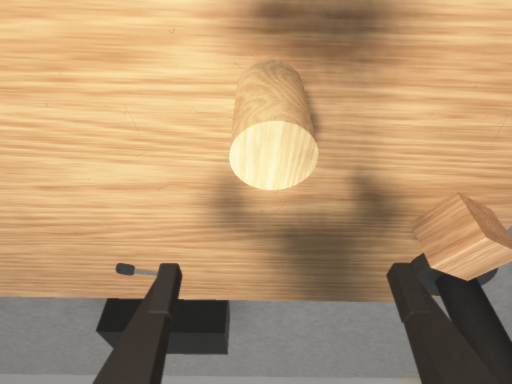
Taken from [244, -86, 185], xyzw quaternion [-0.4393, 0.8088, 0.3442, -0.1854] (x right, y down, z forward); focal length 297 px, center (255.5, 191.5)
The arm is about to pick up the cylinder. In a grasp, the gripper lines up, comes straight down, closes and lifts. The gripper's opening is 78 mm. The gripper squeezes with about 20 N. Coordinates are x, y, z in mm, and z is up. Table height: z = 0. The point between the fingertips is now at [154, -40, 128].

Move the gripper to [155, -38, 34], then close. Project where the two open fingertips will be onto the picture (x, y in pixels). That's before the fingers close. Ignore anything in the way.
[205, 128] and [336, 128]

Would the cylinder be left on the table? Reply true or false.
false

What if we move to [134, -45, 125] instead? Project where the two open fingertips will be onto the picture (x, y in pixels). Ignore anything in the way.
[223, 280] and [411, 280]

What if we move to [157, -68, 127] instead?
[235, 240] and [469, 240]

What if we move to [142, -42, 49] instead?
[221, 154] and [355, 154]

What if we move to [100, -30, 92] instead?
[244, 257] and [377, 256]
